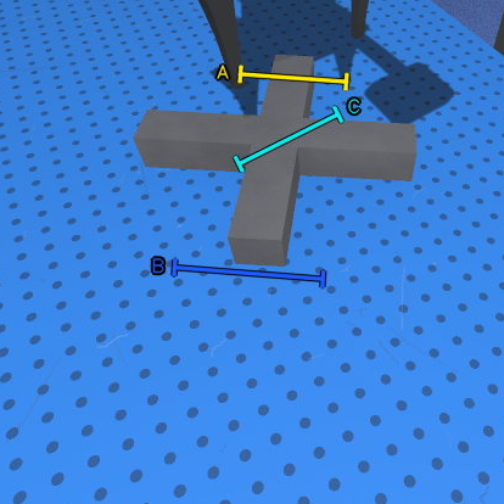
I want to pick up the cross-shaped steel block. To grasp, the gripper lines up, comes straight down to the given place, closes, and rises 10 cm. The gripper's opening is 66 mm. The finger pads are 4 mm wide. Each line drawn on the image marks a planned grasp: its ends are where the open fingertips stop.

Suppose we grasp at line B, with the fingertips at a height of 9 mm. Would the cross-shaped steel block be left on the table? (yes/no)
yes
